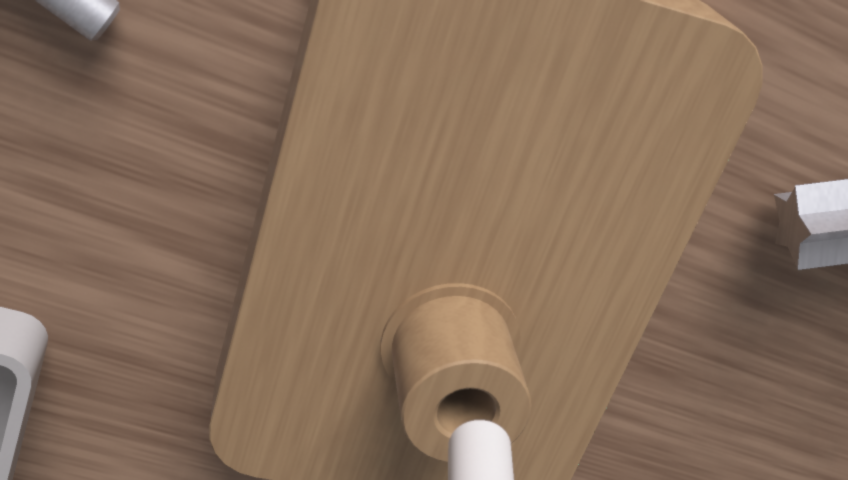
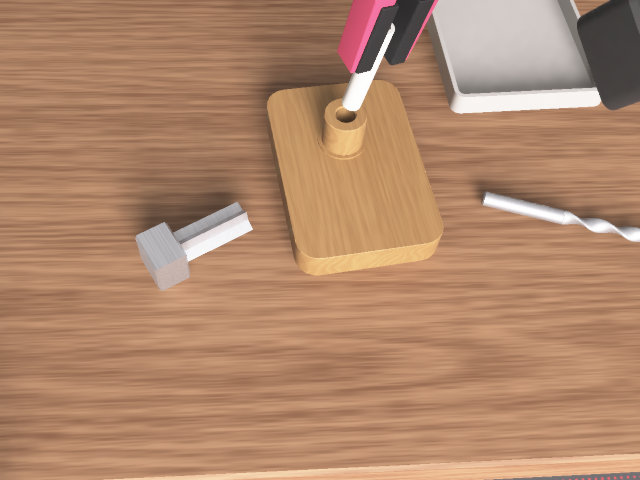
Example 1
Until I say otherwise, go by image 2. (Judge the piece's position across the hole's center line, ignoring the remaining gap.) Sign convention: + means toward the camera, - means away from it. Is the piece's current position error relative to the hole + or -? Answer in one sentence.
The error is +.

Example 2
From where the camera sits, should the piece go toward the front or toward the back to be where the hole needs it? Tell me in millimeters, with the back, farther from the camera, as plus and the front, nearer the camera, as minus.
+3 mm

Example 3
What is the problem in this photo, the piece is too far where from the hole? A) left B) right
B

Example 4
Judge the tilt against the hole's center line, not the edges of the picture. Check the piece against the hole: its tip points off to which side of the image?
Left
